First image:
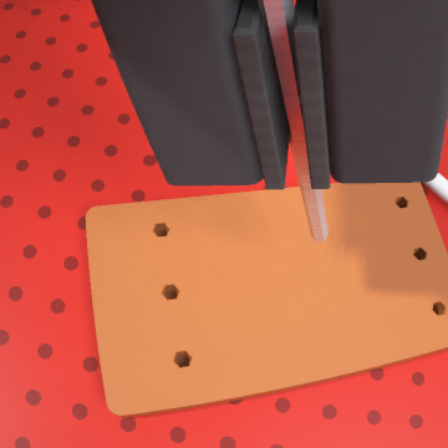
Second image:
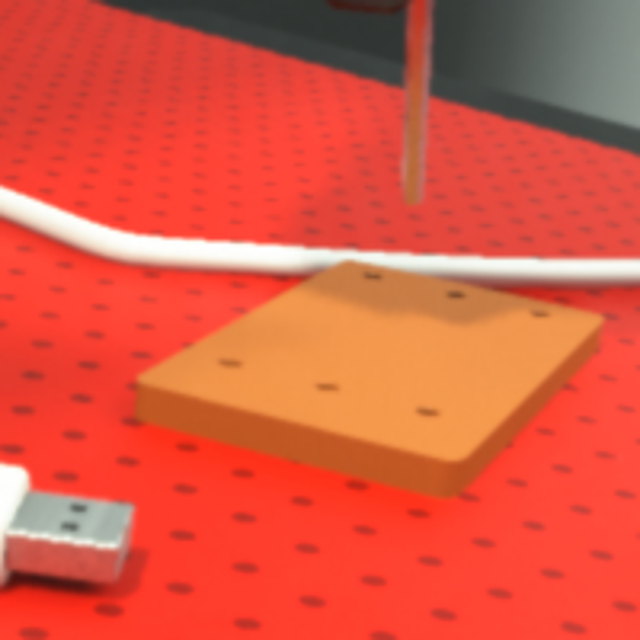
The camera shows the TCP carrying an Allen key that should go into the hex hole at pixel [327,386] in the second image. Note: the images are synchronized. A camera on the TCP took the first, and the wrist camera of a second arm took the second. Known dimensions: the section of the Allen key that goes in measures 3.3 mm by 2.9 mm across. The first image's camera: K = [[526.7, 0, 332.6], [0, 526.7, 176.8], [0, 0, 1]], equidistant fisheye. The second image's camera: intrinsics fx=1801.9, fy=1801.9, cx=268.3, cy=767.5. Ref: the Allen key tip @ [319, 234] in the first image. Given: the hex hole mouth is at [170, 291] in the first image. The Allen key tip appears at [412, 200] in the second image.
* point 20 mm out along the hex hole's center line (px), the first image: [172, 255]
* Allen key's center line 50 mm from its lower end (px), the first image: [287, 64]
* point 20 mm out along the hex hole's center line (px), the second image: [347, 240]
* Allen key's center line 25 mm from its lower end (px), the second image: [419, 33]
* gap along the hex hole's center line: 20.5 mm
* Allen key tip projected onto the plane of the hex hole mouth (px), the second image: [390, 339]
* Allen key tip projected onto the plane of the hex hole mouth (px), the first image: [295, 273]
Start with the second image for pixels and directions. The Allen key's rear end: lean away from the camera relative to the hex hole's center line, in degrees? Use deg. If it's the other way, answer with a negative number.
-19
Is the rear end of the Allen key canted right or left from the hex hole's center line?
left
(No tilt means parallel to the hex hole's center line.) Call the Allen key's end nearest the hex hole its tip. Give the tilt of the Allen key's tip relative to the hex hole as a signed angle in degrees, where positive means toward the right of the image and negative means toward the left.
+6°
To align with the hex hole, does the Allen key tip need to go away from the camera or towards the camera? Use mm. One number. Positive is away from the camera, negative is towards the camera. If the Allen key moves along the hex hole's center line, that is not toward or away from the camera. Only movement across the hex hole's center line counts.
-26.7
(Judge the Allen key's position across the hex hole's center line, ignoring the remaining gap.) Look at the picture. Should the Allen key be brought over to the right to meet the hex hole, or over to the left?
left
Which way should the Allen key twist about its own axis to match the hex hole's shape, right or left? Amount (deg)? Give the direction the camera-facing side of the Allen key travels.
right, 16°
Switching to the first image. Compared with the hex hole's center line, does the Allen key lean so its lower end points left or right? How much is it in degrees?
right, 17°
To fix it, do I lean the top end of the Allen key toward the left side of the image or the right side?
Right side
